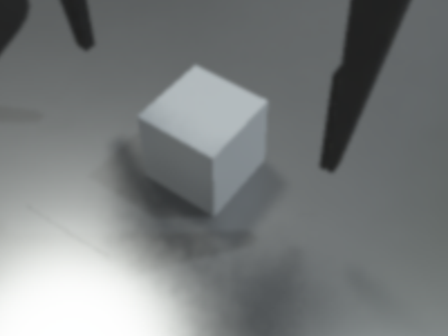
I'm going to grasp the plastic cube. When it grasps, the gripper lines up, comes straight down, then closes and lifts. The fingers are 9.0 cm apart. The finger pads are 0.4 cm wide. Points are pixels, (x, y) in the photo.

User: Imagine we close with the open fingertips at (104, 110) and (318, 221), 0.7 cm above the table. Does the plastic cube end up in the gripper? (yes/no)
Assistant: yes
